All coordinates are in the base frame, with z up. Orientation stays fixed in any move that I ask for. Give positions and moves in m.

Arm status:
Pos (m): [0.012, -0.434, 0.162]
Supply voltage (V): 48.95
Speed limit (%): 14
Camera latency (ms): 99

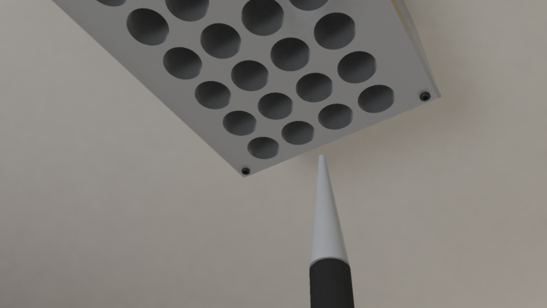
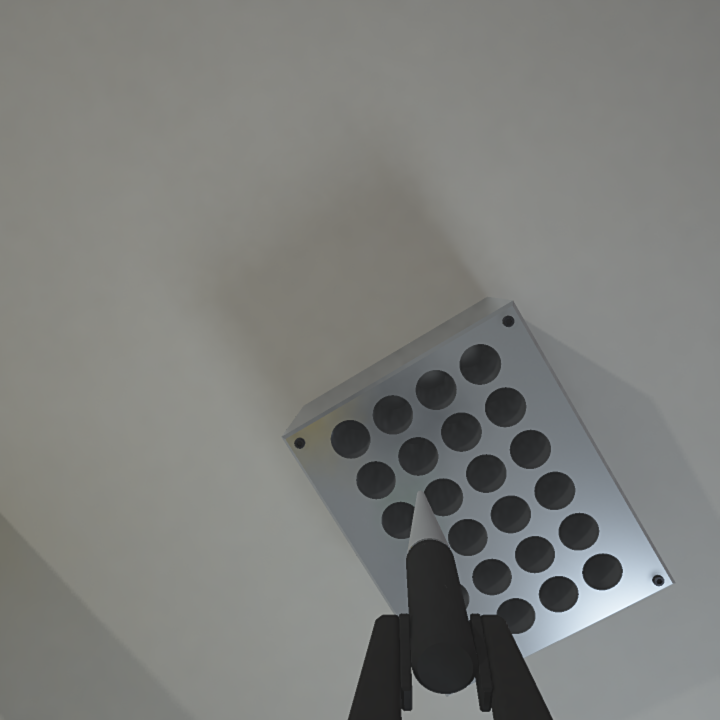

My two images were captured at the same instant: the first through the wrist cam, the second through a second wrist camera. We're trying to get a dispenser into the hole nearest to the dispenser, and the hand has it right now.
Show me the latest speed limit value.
14%
